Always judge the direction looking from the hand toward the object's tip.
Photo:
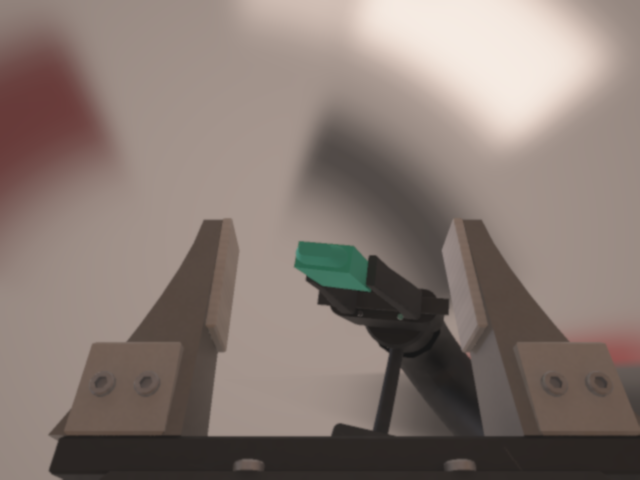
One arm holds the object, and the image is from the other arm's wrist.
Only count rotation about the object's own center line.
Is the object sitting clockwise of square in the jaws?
No
